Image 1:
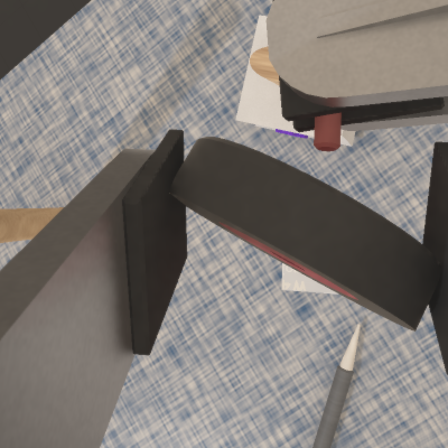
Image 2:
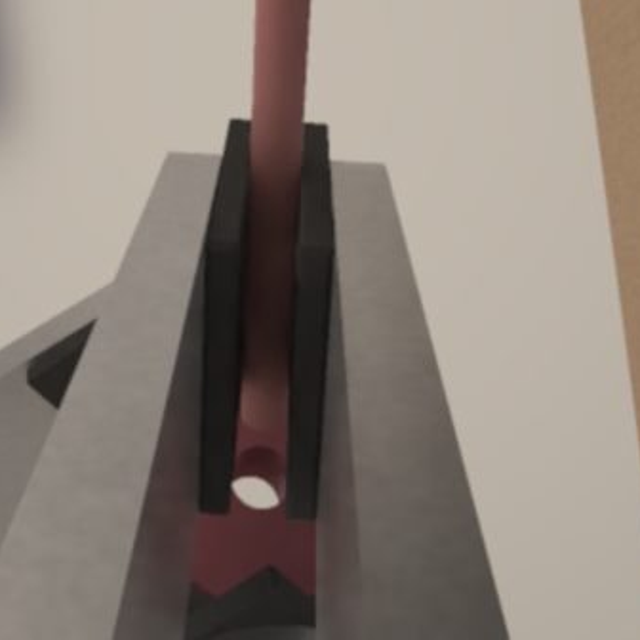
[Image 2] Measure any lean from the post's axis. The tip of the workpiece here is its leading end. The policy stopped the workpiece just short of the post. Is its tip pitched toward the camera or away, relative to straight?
Its tip is pitched toward the camera.
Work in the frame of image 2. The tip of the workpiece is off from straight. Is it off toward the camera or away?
toward
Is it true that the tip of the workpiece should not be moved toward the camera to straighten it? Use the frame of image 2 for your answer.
Yes
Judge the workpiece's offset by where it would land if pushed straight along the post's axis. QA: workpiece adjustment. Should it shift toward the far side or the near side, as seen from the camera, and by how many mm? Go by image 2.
Near side, 1.2 mm
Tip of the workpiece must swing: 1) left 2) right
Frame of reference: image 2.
1
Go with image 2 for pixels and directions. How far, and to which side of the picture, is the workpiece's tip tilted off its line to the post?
6° to the right
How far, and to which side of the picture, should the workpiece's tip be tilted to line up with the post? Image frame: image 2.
6° to the left
